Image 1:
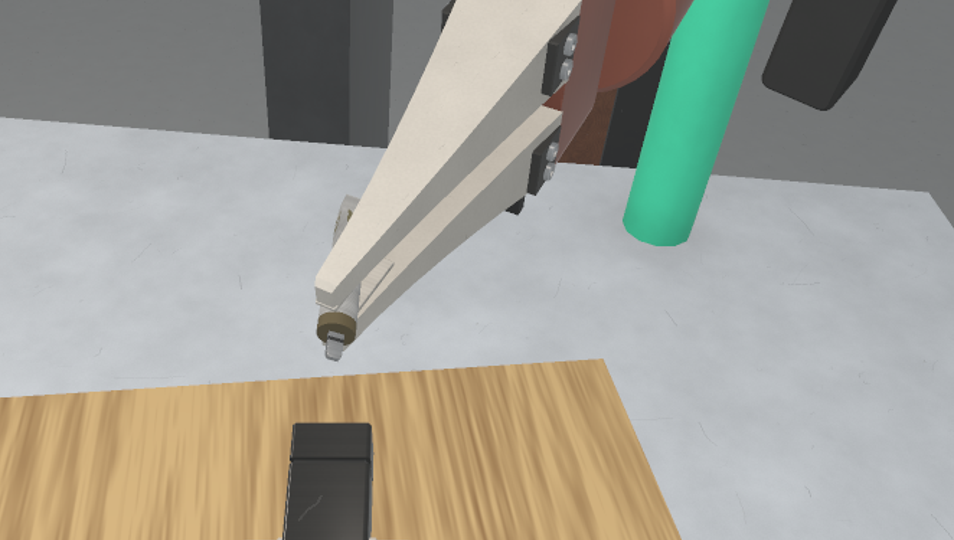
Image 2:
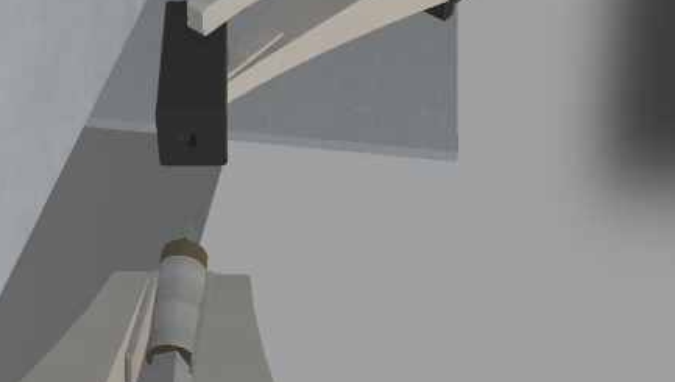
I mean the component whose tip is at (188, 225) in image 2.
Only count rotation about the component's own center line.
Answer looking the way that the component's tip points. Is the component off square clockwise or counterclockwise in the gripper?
counterclockwise
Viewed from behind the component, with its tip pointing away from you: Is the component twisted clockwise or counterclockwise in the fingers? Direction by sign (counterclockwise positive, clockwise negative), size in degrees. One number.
+22
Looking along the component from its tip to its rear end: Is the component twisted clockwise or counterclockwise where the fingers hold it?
clockwise
